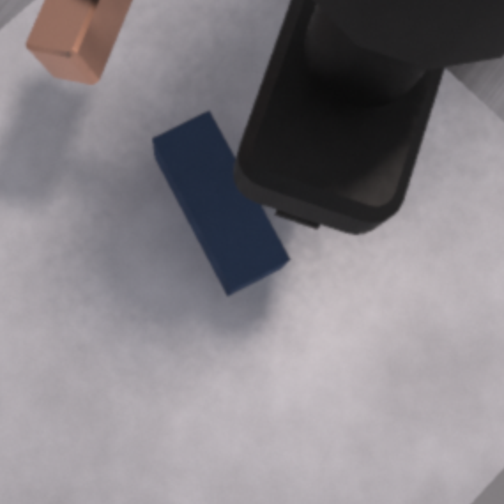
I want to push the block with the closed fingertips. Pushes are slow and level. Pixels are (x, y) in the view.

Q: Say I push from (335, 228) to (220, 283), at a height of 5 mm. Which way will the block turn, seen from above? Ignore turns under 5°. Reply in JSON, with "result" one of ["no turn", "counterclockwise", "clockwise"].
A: {"result": "clockwise"}
